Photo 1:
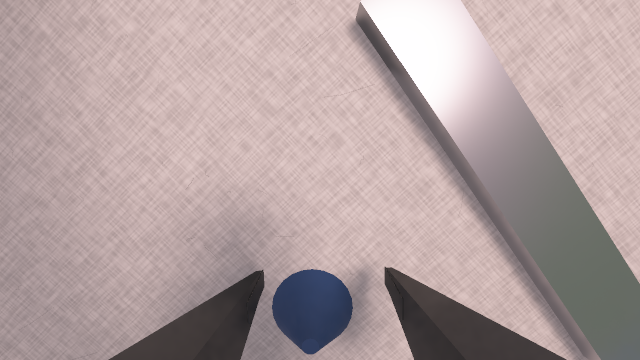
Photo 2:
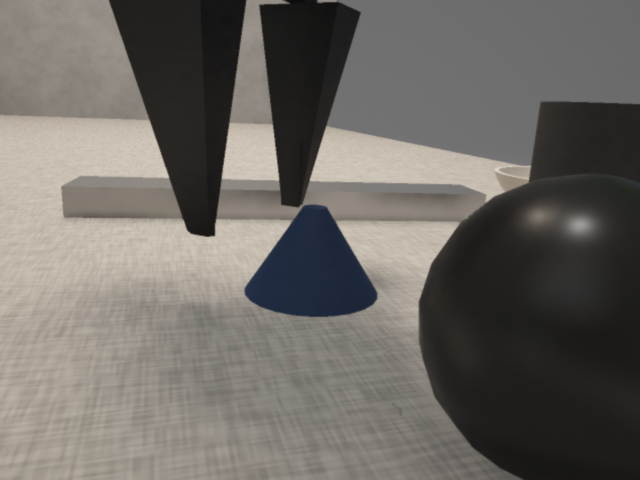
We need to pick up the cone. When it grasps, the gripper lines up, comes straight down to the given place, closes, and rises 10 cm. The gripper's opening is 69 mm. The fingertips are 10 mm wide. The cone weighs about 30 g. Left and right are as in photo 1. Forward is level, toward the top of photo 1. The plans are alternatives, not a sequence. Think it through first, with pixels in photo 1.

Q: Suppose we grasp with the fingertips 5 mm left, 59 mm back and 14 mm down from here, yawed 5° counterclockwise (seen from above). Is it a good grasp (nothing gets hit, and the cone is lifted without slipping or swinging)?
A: Open fingertips: (263, 358) and (368, 347)
Their height above the table: 10 mm
Way in: clear.
The fingers overlap it by 2 mm from their tips.
They only catch its edge, so the first finger pushes it aside.
Answer: No

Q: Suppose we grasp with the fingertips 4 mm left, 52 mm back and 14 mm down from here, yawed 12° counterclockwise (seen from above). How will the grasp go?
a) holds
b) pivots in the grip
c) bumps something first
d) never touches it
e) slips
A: Open fingertips: (265, 353) and (369, 330)
Their height above the table: 10 mm
Way in: clear.
The fingers overlap it by 13 mm from their tips.
They meet a corner or a slope.
That's too steep for friction to hold.
Answer: e
